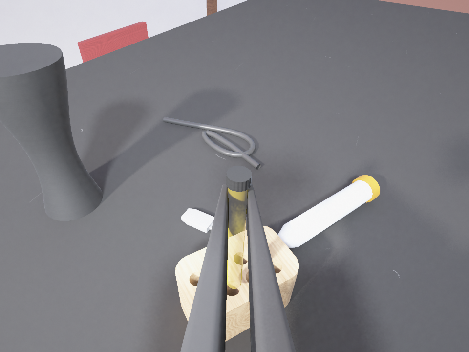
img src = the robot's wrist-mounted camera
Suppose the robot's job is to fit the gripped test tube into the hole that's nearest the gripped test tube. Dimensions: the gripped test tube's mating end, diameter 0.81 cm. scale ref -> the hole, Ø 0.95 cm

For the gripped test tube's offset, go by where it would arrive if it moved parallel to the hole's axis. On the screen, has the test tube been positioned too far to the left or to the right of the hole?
It has been positioned too far to the right.
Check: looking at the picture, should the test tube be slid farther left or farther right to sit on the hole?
Farther left
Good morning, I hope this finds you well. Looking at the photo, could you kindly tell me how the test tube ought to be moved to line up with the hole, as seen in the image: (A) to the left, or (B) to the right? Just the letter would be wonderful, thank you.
A
